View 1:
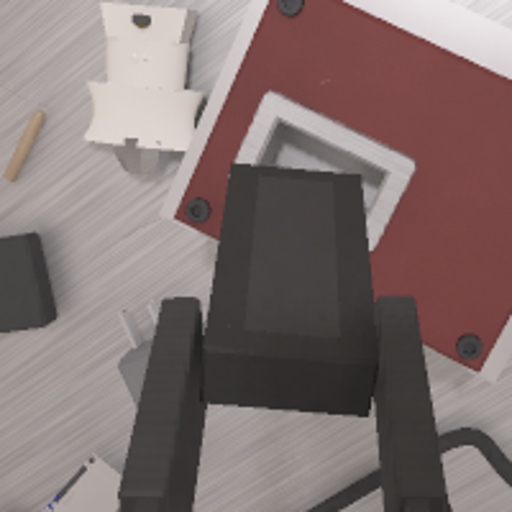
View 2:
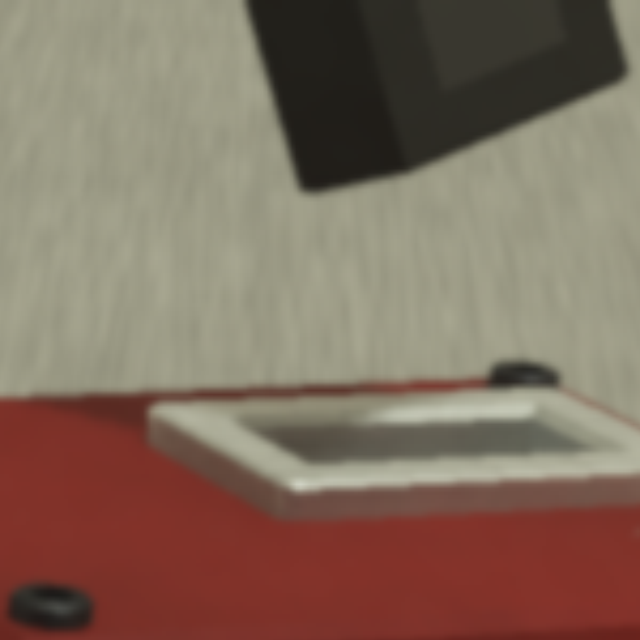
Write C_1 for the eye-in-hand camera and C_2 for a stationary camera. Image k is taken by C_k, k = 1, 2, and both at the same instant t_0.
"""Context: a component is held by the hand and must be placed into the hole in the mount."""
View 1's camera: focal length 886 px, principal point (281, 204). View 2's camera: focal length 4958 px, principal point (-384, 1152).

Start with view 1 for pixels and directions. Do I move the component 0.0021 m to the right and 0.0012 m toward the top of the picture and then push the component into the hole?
No. Swing the component's rear end 9° to the left and 22° toward the top of the picture, pivoting on its tip. Roll it 17° clockwise, as seen from its rear end. Then make that move, and guide it straight in.
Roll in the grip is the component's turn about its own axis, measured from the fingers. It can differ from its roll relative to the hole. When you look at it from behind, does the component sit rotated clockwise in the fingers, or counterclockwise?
clockwise
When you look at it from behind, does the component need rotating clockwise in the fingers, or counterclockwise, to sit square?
counterclockwise
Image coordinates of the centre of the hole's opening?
(319, 172)
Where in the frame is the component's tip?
(293, 192)
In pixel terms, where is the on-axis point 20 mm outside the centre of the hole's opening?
(306, 184)
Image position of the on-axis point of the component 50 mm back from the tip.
(289, 346)
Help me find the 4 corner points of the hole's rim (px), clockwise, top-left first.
(277, 120), (386, 173), (361, 223), (255, 170)
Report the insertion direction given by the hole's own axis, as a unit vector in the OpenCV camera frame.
[0.19, -0.17, 0.97]
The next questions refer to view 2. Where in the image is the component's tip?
(467, 138)
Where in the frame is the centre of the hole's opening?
(426, 433)
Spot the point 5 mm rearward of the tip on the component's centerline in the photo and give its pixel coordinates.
(450, 79)
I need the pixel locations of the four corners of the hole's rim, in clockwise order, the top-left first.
(235, 418), (532, 405), (618, 448), (314, 461)
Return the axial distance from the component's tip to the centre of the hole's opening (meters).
0.0240 m
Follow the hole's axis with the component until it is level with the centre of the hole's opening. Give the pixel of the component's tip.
(429, 426)
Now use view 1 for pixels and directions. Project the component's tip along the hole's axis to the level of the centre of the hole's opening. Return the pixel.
(311, 176)
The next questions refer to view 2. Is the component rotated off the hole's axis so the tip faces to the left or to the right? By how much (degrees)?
Right, 23°
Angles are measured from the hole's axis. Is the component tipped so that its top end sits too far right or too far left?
left
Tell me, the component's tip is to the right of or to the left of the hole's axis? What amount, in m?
Right, 0.0001 m
